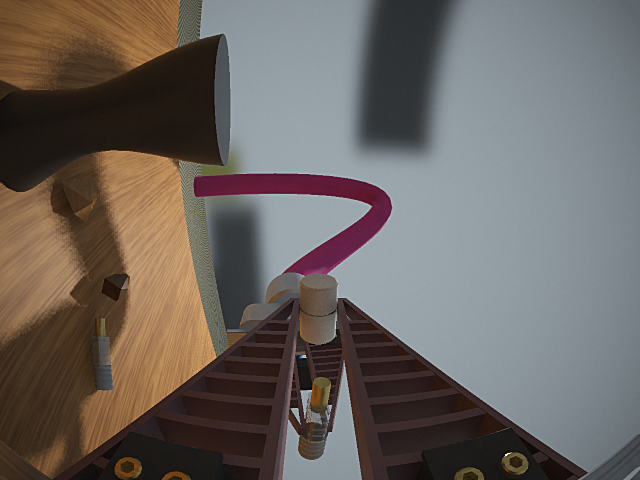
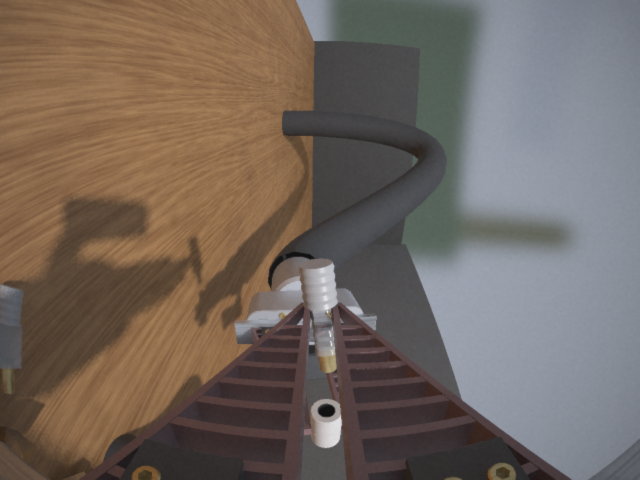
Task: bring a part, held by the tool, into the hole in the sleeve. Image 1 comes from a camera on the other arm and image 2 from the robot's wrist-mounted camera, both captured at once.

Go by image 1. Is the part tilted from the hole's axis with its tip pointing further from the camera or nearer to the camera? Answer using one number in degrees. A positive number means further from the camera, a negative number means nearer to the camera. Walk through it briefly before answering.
Tip at (322, 382)
30 mm back along its center line: (314, 429)
If it were straight, that would be at (320, 423)
The difference has a component of 7.2 px nearer to the camera
At about 1.65 px/mm, that's 7.2 / 1.65 = 4.4 mm
Its tail end leans asin(4.4 / 30) = 8° that way, so its tip points further from the camera
Answer: 8
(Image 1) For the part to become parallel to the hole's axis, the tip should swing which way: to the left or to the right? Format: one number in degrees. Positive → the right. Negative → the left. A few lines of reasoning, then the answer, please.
Tip at (322, 382)
30 mm back along its center line: (314, 429)
If it were straight, that would be at (320, 423)
The difference has a component of 5.8 px to the left
At about 2.16 px/mm, that's 5.8 / 2.16 = 2.7 mm
Its tail end leans asin(2.7 / 30) = 5° that way, so its tip points to the right
Answer: -5
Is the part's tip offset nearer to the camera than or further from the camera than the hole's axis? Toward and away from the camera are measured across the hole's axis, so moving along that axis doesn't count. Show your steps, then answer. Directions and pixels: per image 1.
Image 1: tip at (322, 382), hole at (317, 334)
Image 2: tip at (328, 367), hole at (326, 410)
Let g be the gap along the axis, d the offset away from image 1's camera, and s the offset to the right in image 1
s ≈ 2.4 mm
In image 1 it looks 20.0 mm out along the axis: 0.8 g - 0.6 d + 0.01 s = 20.0
In image 2 it looks 18.6 mm out along the axis: 0.58 g - 0.79 d + 0.17 s = 18.6
Solving: g = 17.1 mm, d = -10.4 mm
Answer: nearer
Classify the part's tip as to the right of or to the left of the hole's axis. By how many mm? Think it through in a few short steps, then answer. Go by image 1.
Tip at (322, 382), hole at (317, 334)
Gap along the axis ≈ 17.4 mm
Pushed straight in, it lands at (323, 350)
Its miss has a component of 6.3 px to the right
Scale that way ≈ 2.6 px/mm
Offset = 6.3 / 2.6 = 2.4 mm
Answer: right, 2.4 mm
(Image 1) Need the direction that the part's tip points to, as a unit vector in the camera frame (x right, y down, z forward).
[0.12, -0.98, -0.16]
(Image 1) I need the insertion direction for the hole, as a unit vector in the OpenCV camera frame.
[0.02, -0.95, -0.30]
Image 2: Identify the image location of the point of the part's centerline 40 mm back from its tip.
(317, 281)
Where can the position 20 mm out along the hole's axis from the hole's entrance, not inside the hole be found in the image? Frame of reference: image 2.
(327, 381)
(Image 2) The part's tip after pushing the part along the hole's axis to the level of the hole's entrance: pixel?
(327, 392)
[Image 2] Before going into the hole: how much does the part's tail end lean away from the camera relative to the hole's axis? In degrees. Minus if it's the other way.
7
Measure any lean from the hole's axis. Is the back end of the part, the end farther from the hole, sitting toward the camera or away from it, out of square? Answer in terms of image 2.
Away from it
